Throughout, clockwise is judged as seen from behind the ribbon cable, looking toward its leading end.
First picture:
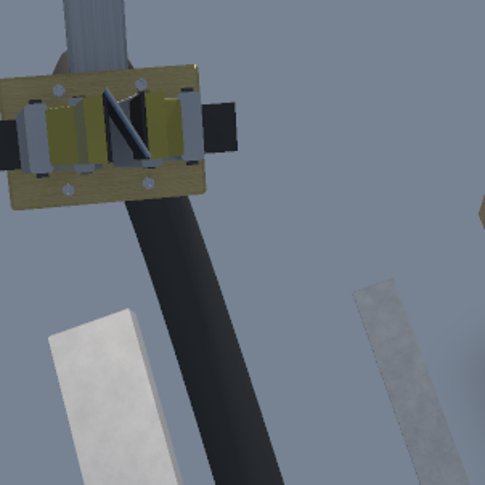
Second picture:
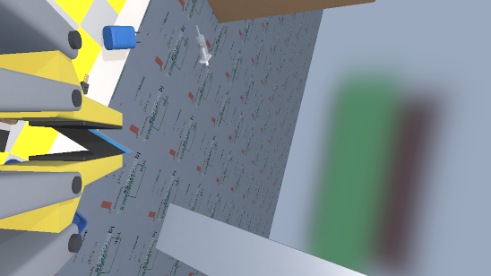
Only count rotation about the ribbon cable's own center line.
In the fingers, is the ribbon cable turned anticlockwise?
no
